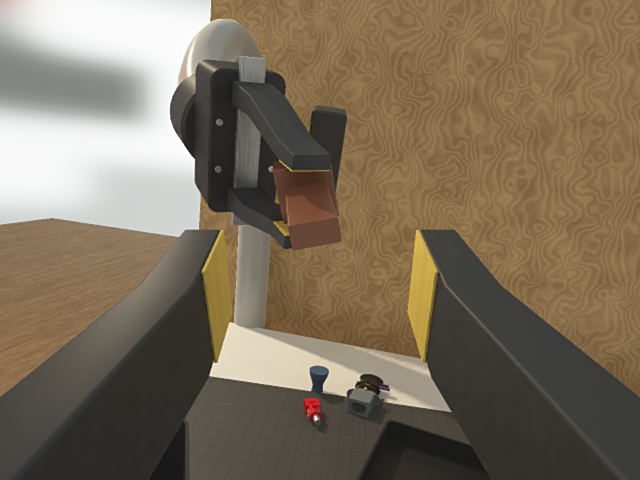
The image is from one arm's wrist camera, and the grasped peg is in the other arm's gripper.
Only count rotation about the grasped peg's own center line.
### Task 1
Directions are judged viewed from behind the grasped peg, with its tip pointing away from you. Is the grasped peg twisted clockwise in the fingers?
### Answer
Yes
